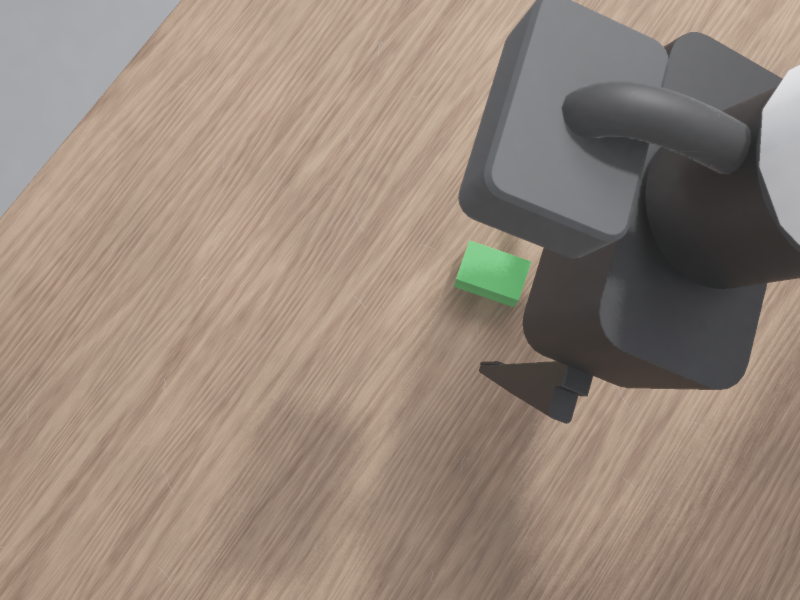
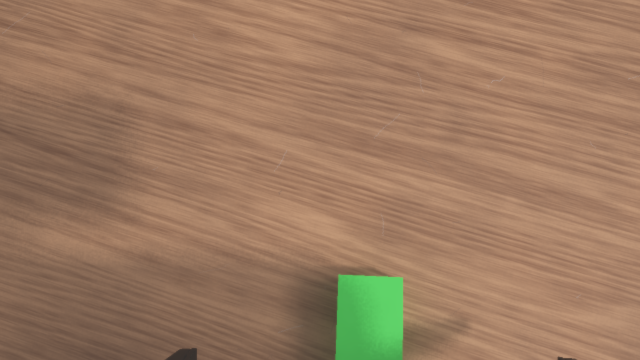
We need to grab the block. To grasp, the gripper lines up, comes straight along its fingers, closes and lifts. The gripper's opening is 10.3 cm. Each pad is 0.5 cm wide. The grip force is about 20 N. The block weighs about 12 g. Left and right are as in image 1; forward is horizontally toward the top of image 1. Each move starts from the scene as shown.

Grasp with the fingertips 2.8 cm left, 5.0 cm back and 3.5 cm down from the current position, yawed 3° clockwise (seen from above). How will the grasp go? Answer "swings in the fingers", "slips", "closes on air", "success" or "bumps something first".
bumps something first

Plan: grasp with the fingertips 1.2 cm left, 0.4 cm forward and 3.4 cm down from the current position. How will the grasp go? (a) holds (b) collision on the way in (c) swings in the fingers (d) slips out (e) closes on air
a

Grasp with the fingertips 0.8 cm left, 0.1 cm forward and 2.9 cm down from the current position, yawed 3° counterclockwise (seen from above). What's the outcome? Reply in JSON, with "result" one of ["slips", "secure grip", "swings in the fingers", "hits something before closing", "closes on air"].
{"result": "secure grip"}

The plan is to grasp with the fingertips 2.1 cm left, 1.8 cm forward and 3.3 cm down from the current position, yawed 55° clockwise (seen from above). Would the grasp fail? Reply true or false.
true

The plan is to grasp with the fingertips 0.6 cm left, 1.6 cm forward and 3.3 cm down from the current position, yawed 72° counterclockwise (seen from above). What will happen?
It slips out as the fingers close.

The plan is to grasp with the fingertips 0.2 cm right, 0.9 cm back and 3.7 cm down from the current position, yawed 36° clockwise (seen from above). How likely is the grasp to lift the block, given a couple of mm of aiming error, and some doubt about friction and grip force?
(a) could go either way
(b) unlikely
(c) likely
b

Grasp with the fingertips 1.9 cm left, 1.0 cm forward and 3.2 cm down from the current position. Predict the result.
It's held firmly, and lifts cleanly.

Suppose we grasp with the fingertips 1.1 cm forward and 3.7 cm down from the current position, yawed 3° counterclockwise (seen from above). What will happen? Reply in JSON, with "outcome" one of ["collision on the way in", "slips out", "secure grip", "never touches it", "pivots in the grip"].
{"outcome": "secure grip"}
